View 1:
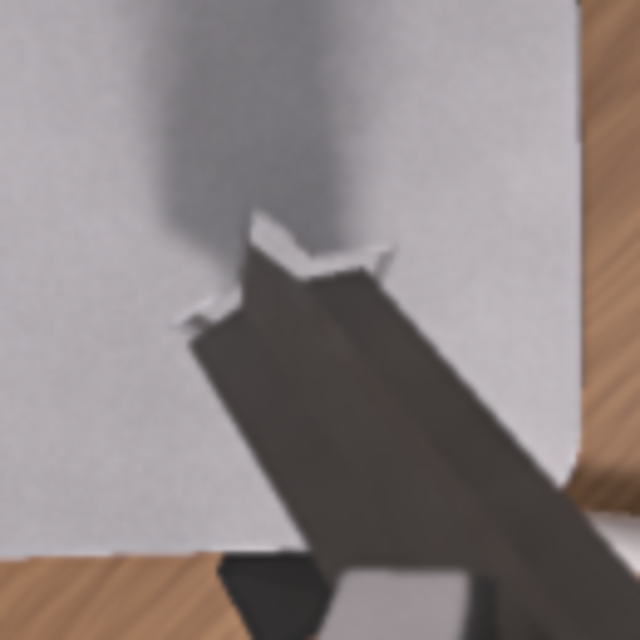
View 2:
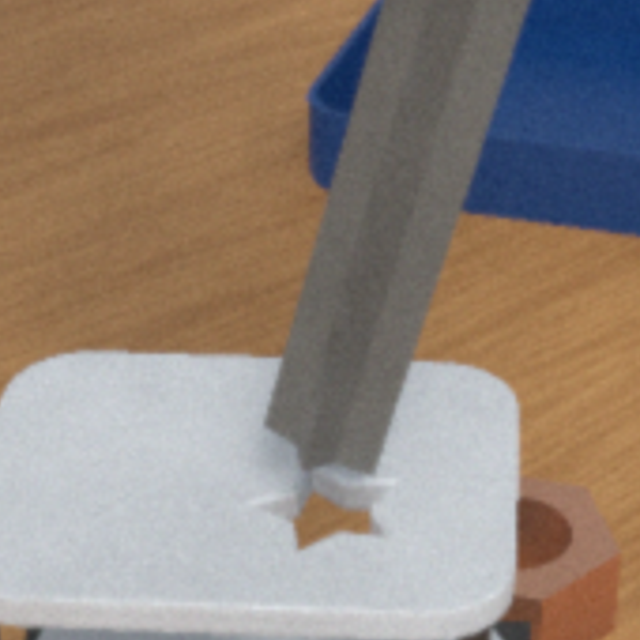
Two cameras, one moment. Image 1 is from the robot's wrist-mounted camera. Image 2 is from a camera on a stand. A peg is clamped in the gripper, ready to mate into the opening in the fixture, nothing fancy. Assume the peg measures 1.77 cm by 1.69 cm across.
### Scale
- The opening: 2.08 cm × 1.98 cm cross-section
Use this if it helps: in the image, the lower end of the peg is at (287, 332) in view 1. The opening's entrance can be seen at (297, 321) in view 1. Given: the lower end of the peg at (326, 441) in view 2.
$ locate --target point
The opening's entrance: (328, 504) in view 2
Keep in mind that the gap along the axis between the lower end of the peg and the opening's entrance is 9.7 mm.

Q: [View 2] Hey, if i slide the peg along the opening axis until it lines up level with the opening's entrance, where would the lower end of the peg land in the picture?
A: (327, 496)
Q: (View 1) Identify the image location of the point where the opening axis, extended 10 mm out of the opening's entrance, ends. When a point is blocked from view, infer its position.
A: (293, 356)
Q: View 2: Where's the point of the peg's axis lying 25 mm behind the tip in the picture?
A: (370, 297)
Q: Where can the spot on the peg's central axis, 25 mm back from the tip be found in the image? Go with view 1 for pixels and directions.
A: (353, 424)
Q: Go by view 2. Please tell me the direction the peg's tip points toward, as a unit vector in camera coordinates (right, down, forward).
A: [-0.26, 0.79, 0.56]
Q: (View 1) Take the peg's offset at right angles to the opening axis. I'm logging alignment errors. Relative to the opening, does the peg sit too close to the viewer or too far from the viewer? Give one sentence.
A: It sits too close to the viewer.
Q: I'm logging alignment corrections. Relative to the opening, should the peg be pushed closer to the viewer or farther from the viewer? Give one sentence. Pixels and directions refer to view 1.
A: It should be pushed farther from the viewer.
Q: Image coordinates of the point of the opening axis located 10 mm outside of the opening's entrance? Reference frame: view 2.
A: (327, 448)
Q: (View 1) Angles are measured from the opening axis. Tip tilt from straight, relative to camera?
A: 4° away from the camera.
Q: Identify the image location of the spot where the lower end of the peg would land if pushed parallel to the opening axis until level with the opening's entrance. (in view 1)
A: (291, 299)
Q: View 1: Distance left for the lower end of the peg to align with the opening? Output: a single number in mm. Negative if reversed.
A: -0.8
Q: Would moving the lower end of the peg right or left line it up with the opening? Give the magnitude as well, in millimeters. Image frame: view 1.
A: 0.8 mm right
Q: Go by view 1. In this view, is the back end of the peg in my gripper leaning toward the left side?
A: No
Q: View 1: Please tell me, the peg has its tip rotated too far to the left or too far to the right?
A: Too far to the left.
